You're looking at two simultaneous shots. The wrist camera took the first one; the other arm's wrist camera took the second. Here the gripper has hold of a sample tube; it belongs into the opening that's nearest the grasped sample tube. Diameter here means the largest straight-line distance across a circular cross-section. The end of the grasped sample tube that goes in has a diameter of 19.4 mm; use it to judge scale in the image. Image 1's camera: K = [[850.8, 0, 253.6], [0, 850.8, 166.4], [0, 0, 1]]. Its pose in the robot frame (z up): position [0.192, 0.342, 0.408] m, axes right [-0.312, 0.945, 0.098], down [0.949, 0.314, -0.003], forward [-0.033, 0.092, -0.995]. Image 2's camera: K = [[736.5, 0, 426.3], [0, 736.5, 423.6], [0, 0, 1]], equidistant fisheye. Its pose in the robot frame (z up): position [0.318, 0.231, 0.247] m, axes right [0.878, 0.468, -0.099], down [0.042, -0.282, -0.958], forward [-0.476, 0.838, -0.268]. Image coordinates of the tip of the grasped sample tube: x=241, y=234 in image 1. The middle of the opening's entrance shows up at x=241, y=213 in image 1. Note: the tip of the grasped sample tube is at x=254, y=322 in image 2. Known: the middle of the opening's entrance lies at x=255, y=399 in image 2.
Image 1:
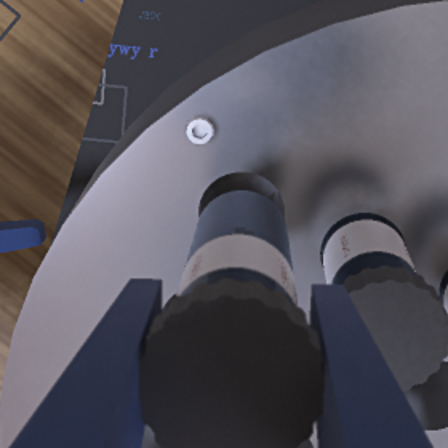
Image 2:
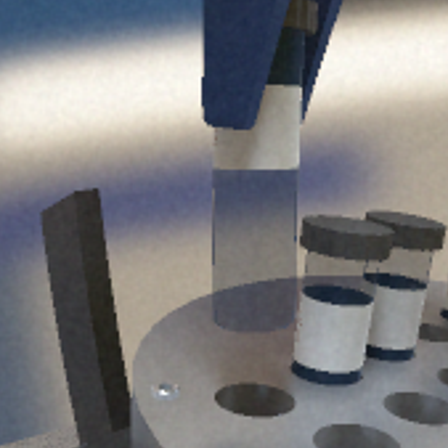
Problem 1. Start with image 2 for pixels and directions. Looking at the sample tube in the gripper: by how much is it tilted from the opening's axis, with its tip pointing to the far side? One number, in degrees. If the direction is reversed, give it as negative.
-2.4
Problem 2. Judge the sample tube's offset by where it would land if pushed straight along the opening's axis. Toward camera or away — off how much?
1.2 mm away from the camera.
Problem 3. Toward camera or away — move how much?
1.2 mm toward the camera.
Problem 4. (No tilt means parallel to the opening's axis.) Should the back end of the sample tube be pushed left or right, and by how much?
Right, 6.4°
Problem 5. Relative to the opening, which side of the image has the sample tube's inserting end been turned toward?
Right
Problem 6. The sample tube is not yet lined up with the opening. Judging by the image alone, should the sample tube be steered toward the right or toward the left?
Toward the right
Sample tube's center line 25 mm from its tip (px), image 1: x=239, y=269
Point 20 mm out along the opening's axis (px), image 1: x=239, y=246
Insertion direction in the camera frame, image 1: [0.01, -0.30, 0.96]
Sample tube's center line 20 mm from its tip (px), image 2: x=254, y=239
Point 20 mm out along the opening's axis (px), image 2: x=263, y=321
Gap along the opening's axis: 19.2 mm
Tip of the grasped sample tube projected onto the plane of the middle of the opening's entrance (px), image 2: x=246, y=396
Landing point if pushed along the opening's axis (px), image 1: x=243, y=203
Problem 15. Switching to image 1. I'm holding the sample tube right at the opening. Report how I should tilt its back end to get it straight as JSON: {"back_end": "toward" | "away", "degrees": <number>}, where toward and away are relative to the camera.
{"back_end": "away", "degrees": 6.8}
